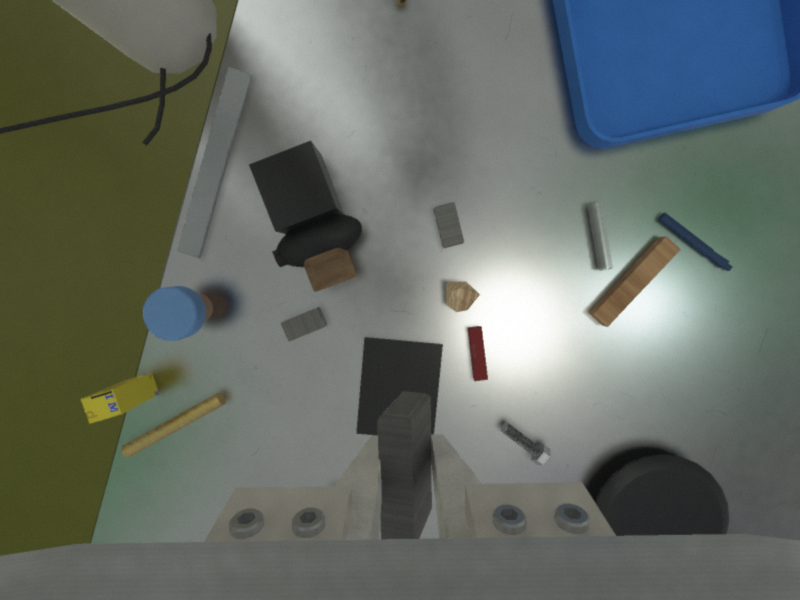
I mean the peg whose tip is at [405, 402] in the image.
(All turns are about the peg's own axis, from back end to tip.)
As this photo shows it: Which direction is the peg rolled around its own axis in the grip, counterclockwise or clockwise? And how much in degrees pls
clockwise, 18 degrees

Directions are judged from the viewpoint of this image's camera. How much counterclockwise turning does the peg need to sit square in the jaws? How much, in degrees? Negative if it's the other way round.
18

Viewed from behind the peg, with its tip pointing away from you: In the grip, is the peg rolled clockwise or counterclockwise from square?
counterclockwise
